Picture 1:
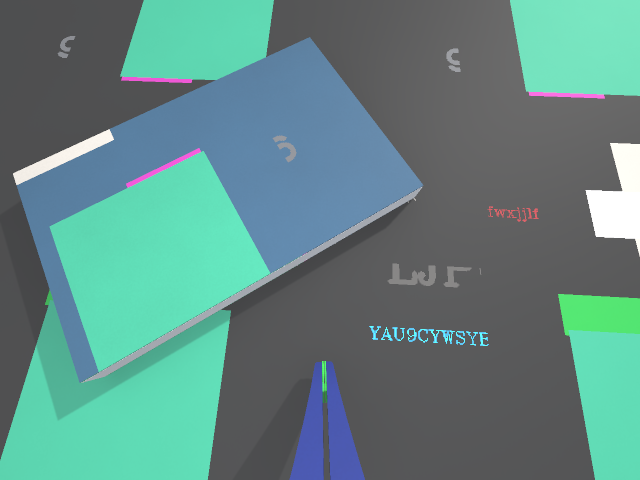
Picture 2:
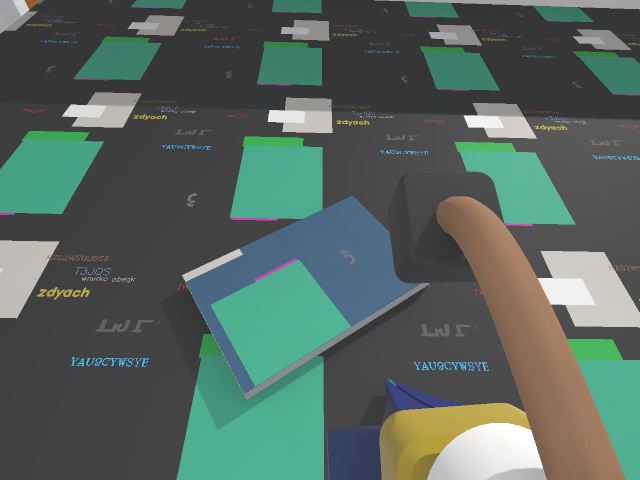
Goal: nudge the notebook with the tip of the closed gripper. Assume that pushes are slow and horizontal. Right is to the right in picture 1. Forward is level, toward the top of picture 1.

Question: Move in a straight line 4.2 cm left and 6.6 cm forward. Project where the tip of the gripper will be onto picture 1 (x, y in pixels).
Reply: [230, 208]

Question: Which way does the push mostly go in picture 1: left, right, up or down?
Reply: up

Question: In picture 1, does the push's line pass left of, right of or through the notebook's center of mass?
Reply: Through it

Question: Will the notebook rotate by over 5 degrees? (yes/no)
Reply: no
